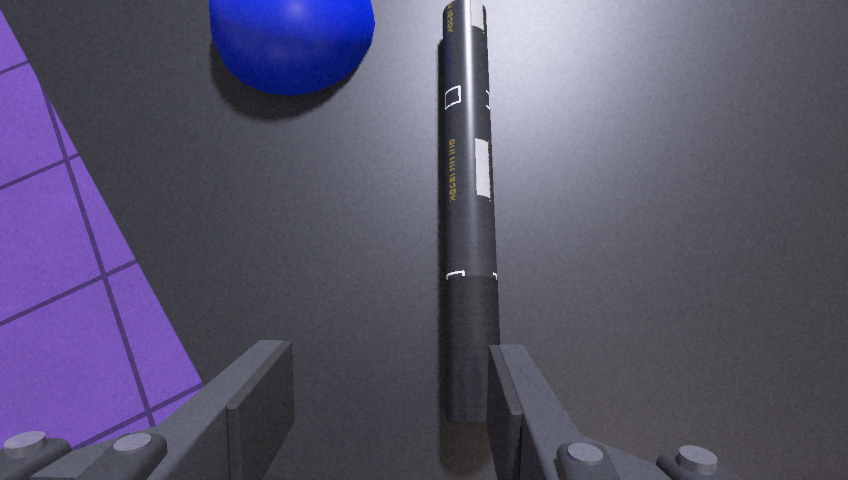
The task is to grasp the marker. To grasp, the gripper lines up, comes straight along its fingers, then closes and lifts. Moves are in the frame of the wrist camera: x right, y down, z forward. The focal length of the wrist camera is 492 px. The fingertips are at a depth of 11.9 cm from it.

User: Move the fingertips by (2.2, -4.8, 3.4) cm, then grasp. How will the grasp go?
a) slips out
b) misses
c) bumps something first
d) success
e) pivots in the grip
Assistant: d

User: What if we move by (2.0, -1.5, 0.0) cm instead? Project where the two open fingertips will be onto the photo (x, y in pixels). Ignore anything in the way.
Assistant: (377, 318) and (572, 322)

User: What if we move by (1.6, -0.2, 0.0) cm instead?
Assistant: (361, 375) and (555, 379)
